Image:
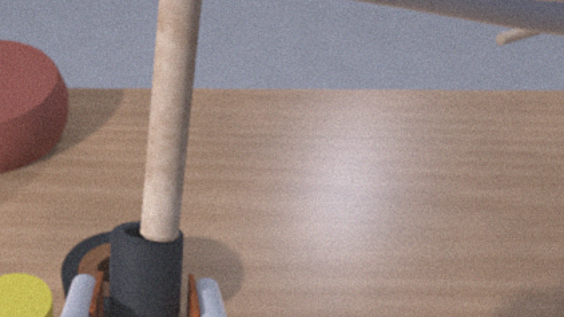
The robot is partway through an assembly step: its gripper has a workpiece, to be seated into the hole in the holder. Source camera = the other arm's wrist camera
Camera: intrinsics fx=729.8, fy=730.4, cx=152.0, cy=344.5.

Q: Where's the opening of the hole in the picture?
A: [147, 230]
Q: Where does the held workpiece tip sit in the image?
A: [159, 237]
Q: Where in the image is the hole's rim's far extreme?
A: [147, 224]
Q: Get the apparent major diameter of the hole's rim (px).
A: 45 px
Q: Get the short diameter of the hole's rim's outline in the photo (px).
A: 14 px
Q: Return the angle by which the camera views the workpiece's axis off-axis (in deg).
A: 78°
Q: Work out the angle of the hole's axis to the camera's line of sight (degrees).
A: 72°
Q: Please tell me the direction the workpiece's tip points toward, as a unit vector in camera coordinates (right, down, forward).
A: [-0.09, 0.93, 0.35]
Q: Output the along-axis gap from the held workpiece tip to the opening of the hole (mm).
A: 0.4 mm
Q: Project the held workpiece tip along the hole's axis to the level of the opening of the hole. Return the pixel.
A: [159, 240]
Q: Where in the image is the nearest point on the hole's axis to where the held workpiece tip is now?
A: [147, 228]
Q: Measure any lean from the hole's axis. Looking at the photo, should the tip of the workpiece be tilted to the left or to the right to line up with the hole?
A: To the right.
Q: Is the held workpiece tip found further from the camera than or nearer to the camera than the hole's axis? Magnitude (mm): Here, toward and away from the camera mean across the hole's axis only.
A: nearer, 4.1 mm
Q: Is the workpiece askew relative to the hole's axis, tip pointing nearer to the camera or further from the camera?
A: nearer
